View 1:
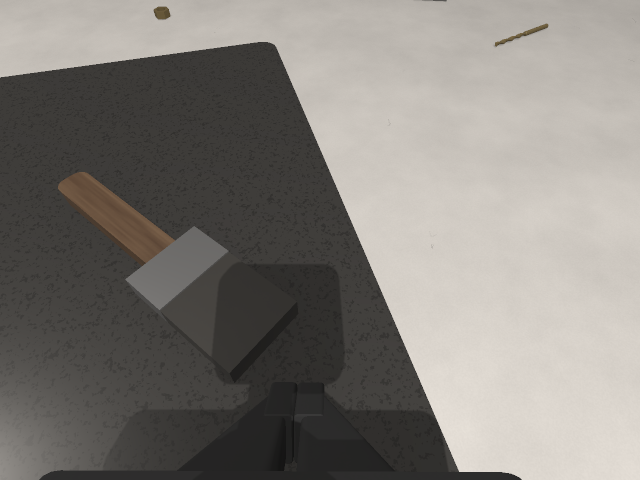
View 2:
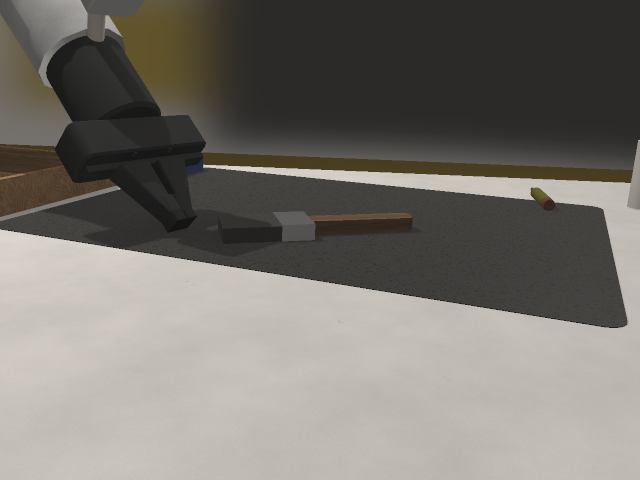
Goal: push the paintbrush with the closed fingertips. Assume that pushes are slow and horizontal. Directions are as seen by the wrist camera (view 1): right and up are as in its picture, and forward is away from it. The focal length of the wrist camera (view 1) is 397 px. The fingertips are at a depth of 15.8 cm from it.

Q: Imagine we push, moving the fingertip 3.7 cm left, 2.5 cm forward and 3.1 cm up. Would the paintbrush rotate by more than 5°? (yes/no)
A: no

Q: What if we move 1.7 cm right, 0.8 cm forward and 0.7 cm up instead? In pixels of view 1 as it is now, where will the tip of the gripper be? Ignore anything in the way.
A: (340, 378)

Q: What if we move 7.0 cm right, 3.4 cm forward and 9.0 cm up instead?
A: (446, 188)

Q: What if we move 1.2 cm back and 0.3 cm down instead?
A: (296, 425)

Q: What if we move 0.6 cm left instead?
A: (283, 403)
